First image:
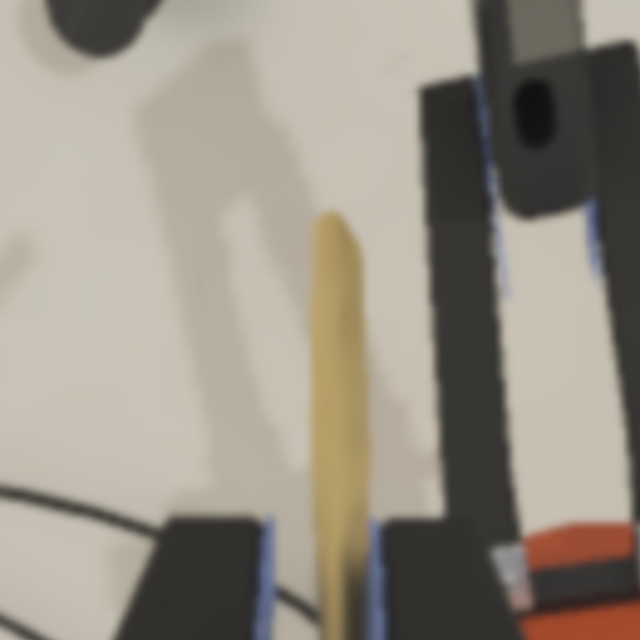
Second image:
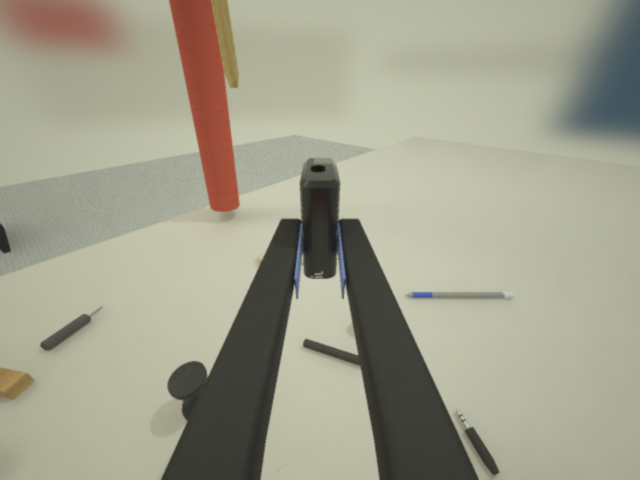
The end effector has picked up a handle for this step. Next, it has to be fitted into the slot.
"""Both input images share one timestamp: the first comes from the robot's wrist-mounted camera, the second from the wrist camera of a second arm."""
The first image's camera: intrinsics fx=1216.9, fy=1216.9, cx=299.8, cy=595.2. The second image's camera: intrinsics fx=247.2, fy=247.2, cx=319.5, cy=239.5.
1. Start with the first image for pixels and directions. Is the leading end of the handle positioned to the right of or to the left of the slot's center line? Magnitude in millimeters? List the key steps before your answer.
Leading end at [338, 227], slot at [535, 114]
Gap along the axis ≈ 27.4 mm
Pushed straight in, it lands at [345, 160]
Its miss has a component of 192.8 px to the left
Scale that way ≈ 6.95 px/mm
Offset = 192.8 / 6.95 = 27.7 mm
=> left, 27.7 mm

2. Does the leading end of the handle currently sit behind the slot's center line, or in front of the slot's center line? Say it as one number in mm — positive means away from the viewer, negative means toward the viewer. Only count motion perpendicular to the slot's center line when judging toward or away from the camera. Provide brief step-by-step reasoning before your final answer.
The first image: leading end at [338, 227], slot at [535, 114]
The second image: leading end at [233, 87], slot at [318, 168]
Let g be the gap along the axis, d the offset away from the first image's camera, and s the offset to the right in the first image
s ≈ -27.7 mm
In the first image it looks 3.9 mm out along the axis: 0.29 g + 0.93 d + 0.24 s = 3.9
In the second image it looks 26.1 mm out along the axis: 0.96 g - 0.28 d - 0.02 s = 26.1
Solving: g = 27.4 mm, d = 2.8 mm
=> 2.8

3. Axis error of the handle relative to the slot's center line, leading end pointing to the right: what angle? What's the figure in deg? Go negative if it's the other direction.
-2

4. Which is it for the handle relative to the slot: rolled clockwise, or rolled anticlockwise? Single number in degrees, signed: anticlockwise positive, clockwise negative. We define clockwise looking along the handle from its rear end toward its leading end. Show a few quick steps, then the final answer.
Across its leading end, its midline runs from [329, 232] to [346, 222]
Matched to the slot, that would run from [328, 229] to [347, 225]
So it's rolled about 18° anticlockwise
=> 18

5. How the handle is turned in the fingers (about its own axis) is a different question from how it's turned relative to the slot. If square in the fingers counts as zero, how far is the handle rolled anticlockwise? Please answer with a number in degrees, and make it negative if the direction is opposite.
31

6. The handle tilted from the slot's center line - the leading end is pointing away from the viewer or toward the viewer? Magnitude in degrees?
toward, 6 degrees
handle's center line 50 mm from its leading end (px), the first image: [340, 459]
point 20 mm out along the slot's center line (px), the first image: [548, 158]
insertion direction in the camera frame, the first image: [0.07, -0.60, 0.80]
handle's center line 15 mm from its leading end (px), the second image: [223, 27]
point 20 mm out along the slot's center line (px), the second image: [317, 111]
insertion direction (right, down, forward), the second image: [0.00, 0.85, 0.53]
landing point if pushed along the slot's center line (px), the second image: [246, 169]
